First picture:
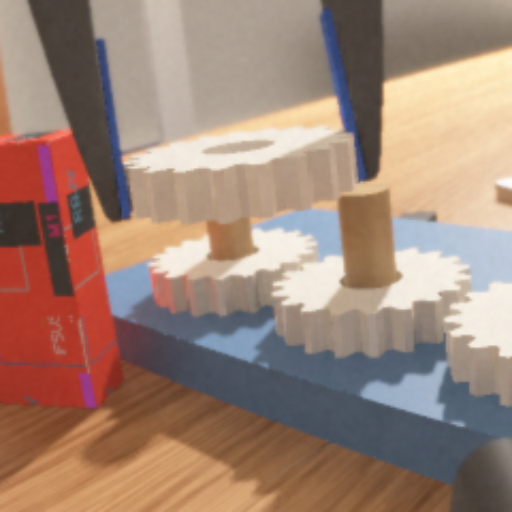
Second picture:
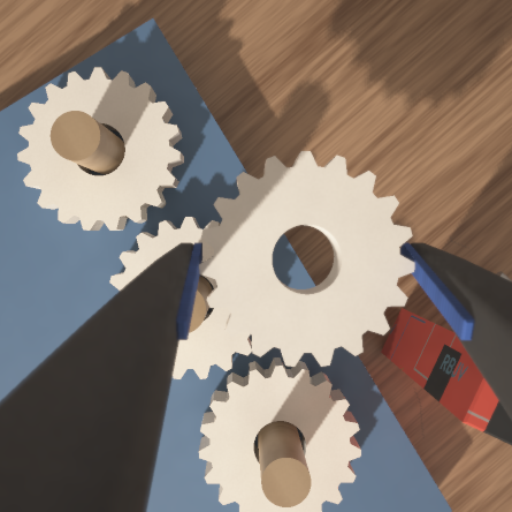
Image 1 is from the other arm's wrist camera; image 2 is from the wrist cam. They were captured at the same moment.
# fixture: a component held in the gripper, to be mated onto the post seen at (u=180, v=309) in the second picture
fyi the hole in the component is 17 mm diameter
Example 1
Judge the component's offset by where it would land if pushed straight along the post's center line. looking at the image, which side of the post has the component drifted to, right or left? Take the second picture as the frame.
right

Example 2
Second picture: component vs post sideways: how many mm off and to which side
32.6 mm, right

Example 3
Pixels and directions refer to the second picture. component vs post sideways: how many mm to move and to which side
32.6 mm, left

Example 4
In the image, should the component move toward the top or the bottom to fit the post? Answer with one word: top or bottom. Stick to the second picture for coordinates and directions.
bottom

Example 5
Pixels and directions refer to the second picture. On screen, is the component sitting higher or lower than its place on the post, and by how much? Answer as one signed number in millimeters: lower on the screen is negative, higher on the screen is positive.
+14.7 mm

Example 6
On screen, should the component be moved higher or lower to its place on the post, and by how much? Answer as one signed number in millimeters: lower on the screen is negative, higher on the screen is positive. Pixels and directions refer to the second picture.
-14.7 mm
